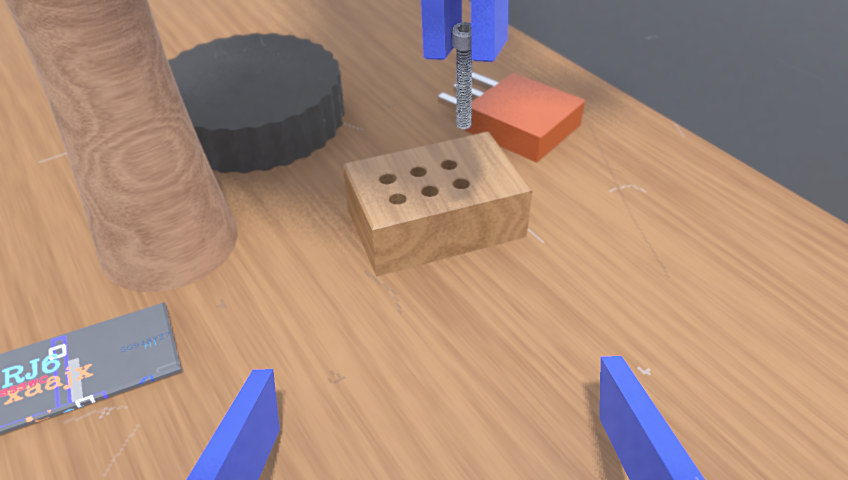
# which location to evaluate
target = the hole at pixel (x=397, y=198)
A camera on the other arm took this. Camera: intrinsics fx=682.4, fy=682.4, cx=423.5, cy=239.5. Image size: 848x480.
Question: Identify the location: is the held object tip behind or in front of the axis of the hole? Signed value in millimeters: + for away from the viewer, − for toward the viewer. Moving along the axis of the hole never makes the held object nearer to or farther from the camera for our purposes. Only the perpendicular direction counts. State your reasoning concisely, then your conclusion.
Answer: Tip at [463, 124], hole at [397, 198]
Gap along the axis ≈ 28.4 mm
Pushed straight in, it lands at [460, 230]
Its miss has a component of 33.0 px toward the viewer
Scale that way ≈ 2.84 px/mm
Offset = 33.0 / 2.84 = 11.6 mm
So: -11.6
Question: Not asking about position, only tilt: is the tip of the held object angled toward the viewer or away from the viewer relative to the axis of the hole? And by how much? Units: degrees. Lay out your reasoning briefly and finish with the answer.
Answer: If it were straight, the held object would be seen about 56° from end-on
It's seen about 51° from end-on
Its back end leans 56 - 51 = 5° toward the viewer, so its tip points away from the viewer
So: Away, 5°
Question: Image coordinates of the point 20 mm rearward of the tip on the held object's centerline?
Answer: [464, 34]
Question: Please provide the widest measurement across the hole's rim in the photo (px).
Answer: 18 px
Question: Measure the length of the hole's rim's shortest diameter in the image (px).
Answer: 11 px
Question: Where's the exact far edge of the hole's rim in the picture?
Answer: [397, 192]
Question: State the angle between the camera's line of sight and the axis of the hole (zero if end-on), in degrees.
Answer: 50°
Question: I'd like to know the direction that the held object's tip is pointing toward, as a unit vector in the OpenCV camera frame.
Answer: [0.04, 0.66, 0.75]
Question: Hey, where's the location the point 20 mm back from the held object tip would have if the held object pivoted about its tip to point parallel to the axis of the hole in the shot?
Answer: [466, 29]
